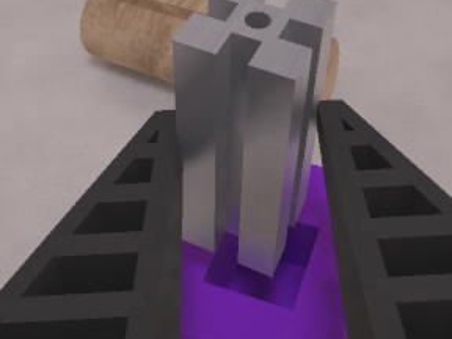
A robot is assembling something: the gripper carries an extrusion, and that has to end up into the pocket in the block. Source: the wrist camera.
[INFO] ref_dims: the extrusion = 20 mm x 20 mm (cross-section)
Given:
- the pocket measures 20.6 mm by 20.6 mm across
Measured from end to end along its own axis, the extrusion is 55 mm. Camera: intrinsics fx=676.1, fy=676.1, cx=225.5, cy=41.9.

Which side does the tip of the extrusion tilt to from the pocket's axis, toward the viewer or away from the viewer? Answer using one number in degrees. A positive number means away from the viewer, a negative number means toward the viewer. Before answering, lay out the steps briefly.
Tip at (245, 219)
50 mm back along its center line: (256, 45)
If it were straight, that would be at (218, 46)
The difference has a component of 2.6 px toward the viewer
At about 4.1 px/mm, that's 2.6 / 4.1 = 0.6 mm
Its upper end leans asin(0.6 / 50) = 1° that way, so its tip points away from the viewer
So: 1
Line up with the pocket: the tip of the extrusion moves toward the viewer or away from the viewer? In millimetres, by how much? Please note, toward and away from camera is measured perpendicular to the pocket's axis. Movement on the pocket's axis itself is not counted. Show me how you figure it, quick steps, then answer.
Tip at (245, 219), pocket at (262, 254)
Gap along the axis ≈ 12.7 mm
Pushed straight in, it lands at (250, 251)
Its miss has a component of 4.8 px away from the viewer
Scale that way ≈ 4.01 px/mm
Offset = 4.8 / 4.01 = 1.2 mm
So: 1.2 mm toward
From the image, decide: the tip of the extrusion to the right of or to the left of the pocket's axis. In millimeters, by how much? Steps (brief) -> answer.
Tip at (245, 219), pocket at (262, 254)
Gap along the axis ≈ 12.7 mm
Pushed straight in, it lands at (250, 251)
Its miss has a component of 11.8 px to the left
Scale that way ≈ 4.45 px/mm
Offset = 11.8 / 4.45 = 2.7 mm
So: 2.7 mm left
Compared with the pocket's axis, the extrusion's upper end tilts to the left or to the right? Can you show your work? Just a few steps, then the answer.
Tip at (245, 219)
50 mm back along its center line: (256, 45)
If it were straight, that would be at (218, 46)
The difference has a component of 37.5 px to the right
At about 6.12 px/mm, that's 37.5 / 6.12 = 6.1 mm
Its upper end leans asin(6.1 / 50) = 7° that way, so its tip points to the left
So: right
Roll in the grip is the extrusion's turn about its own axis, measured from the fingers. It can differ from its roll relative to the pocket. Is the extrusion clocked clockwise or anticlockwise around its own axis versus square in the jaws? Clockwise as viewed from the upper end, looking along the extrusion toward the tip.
clockwise
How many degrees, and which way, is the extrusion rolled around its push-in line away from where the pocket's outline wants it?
3° clockwise.
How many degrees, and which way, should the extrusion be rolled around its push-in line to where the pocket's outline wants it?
3° counterclockwise.
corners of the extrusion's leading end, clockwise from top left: (222, 168), (305, 200), (271, 277), (181, 239)
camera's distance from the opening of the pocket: 15.9 cm
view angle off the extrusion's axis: 33°
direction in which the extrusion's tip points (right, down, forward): [-0.02, 0.74, 0.67]
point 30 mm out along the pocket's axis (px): (251, 172)
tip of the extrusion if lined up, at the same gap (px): (258, 222)
